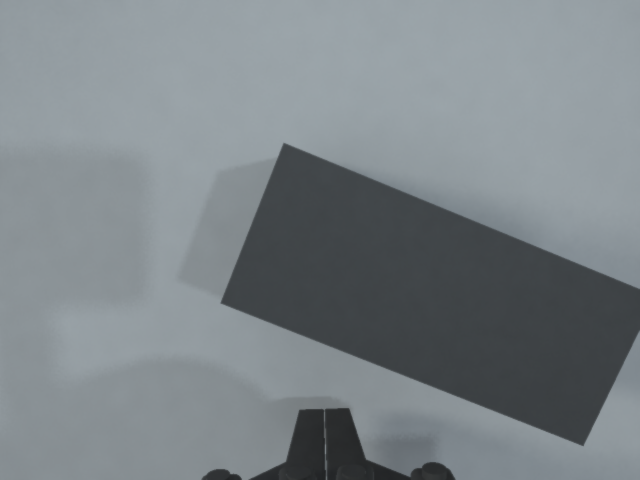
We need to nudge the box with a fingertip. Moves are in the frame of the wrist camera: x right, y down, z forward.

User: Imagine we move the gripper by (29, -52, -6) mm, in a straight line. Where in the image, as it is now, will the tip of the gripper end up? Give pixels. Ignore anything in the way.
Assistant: (445, 238)

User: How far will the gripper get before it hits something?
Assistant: About 15 mm
